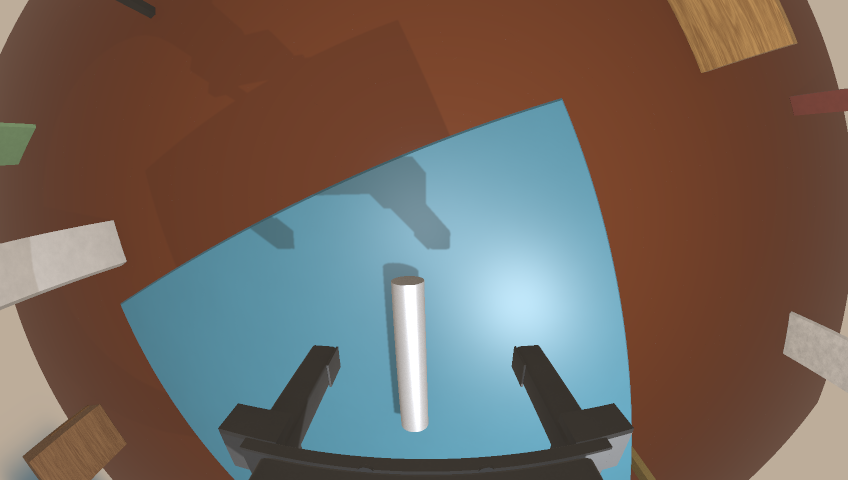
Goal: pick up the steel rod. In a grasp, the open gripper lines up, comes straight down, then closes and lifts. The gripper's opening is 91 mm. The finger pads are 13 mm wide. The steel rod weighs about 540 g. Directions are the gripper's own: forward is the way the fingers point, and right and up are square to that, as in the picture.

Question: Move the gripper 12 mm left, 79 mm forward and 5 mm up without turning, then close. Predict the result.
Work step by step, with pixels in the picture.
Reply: Open fingertips: (349, 296) and (470, 297)
Their height above the table: 20 mm
Way in: clear.
The fingers overlap it by 5 mm from their tips.
They meet a corner or a slope.
That's too steep for friction to hold.
Answer: It slips out of the fingers as they lift.
